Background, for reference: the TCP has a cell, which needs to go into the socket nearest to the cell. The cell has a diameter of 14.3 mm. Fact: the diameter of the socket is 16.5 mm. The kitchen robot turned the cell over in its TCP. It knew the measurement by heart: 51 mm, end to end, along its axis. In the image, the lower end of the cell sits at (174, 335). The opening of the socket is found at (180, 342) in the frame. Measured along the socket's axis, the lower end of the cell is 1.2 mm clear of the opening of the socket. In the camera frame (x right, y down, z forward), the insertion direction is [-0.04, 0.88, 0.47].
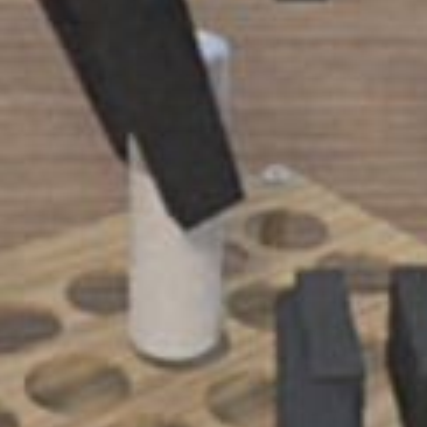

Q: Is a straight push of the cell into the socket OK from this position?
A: Not yet. Move the cell 1 mm to the right. Then guide it straight in.
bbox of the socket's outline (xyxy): [130, 315, 231, 371]
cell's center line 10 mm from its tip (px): (175, 282)
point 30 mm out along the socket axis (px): (183, 176)
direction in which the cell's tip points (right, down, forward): [-0.04, 0.88, 0.46]
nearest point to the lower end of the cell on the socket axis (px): (181, 336)
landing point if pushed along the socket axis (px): (174, 341)
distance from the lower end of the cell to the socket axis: 1 mm
